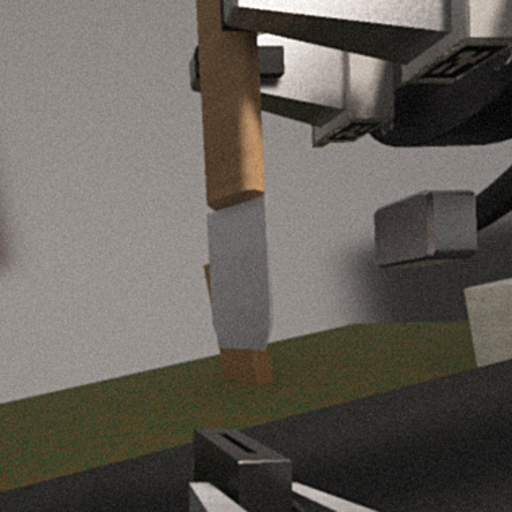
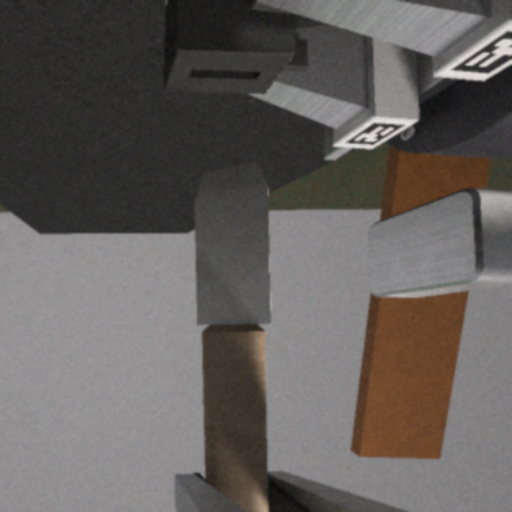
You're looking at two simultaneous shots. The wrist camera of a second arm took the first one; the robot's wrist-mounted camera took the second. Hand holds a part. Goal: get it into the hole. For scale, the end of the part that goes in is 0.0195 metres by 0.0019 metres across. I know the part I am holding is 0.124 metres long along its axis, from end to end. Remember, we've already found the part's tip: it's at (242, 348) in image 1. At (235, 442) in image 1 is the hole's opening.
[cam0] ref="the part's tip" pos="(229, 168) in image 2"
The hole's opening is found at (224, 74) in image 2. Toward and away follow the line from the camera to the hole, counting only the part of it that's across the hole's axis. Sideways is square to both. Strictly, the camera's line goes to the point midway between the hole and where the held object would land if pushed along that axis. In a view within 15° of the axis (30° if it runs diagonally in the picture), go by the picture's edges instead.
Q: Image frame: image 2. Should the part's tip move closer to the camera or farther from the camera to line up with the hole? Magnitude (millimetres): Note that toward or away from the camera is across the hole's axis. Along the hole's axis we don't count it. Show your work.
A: Image 2: leading end at (229, 168), hole at (224, 74)
Image 1: leading end at (242, 348), hole at (235, 442)
Let g be the gap along the axis, d the offset away from image 2's camera, and s the offset to the right in image 2
s ≈ 1.6 mm
In image 2 it looks 22.3 mm out along the axis: 0.79 g + 0.61 d = 22.3
In image 1 it looks 28.5 mm out along the axis: 0.96 g - 0.21 d - 0.18 s = 28.5
Solving: g = 29.6 mm, d = -1.8 mm
So: 1.8 mm farther

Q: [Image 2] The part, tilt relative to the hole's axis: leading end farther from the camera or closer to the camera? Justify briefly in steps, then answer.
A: If it were straight, the part would be seen about 63° from end-on
It's seen about 69° from end-on
Its tail end leans 69 - 63 = 6° farther from the camera, so its leading end points closer to the camera
So: Closer

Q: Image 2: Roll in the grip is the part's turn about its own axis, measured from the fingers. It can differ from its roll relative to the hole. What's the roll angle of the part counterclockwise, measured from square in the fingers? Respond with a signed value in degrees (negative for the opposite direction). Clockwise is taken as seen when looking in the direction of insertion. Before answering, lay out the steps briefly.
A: Across its leading end, its midline runs from (202, 174) to (257, 161)
Square in the fingers, that would run from (204, 168) to (254, 167)
So it's rolled about 32° counterclockwise
So: 32

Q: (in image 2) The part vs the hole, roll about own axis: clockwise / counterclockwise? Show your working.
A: Across its leading end, its midline runs from (202, 174) to (257, 161)
Matched to the hole, that would run from (204, 168) to (254, 167)
So it's rolled about 32° counterclockwise
So: Counterclockwise

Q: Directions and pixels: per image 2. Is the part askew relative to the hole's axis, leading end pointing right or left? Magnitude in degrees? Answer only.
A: 2° left

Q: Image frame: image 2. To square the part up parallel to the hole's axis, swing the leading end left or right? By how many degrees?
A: 2° right
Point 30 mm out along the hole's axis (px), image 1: (234, 347)
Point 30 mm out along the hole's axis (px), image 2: (223, 173)
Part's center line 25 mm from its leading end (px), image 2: (231, 256)
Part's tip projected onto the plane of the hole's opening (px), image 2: (230, 68)
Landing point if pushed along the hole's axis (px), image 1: (243, 442)
